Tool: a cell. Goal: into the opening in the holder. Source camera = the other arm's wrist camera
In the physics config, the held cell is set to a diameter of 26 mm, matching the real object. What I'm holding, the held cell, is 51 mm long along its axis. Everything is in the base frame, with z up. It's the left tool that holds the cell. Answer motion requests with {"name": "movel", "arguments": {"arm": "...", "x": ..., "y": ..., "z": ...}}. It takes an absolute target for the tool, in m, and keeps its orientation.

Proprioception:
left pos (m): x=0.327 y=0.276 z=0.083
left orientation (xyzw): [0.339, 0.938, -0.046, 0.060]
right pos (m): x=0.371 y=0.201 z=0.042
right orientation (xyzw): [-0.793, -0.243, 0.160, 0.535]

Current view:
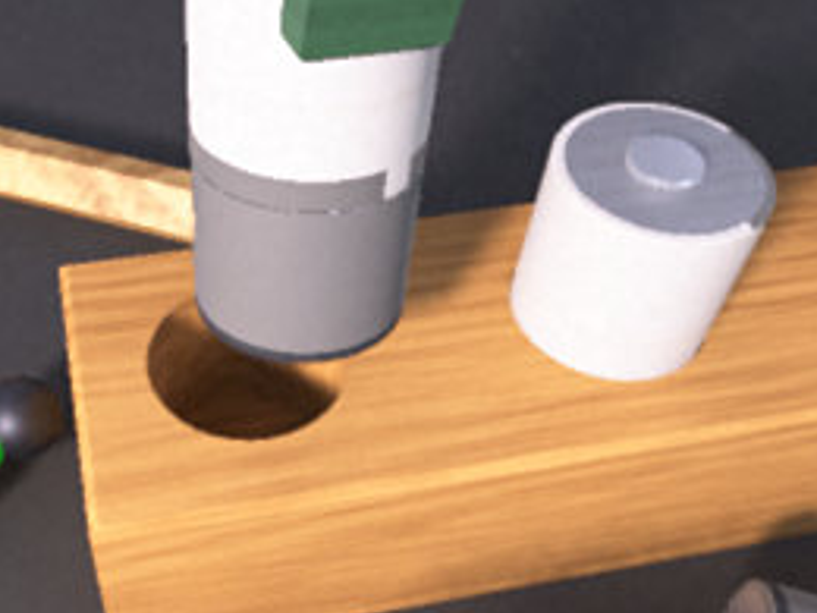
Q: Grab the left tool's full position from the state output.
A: x=0.327 y=0.276 z=0.083
